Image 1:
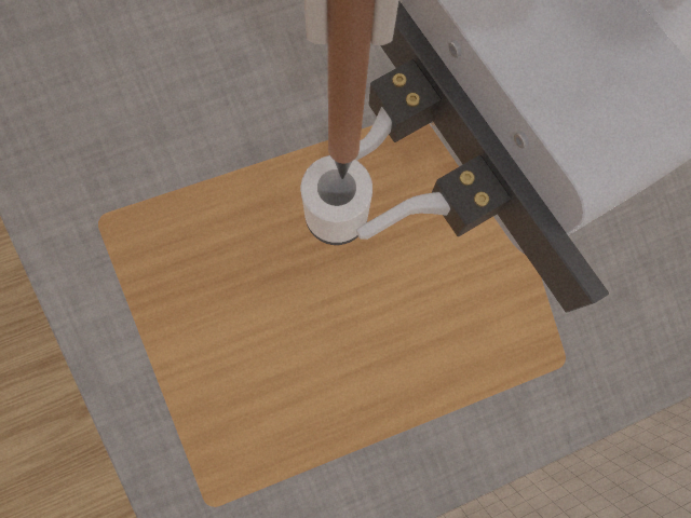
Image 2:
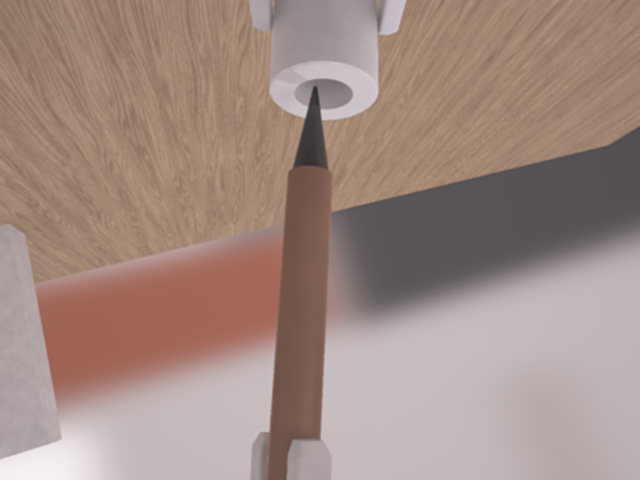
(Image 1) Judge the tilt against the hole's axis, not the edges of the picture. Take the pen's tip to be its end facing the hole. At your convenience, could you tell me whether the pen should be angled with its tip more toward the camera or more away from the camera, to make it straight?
Away
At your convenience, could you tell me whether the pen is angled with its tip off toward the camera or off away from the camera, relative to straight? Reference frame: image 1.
Toward
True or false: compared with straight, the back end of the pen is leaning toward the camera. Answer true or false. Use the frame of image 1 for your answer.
false
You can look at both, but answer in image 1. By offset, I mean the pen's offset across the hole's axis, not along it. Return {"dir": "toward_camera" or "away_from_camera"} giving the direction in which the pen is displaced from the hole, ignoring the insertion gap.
{"dir": "away_from_camera"}
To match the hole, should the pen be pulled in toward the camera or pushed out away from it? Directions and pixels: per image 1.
Pulled in
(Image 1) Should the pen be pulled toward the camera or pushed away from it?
pulled
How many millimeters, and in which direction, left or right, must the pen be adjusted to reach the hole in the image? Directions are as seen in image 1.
1.6 mm, left
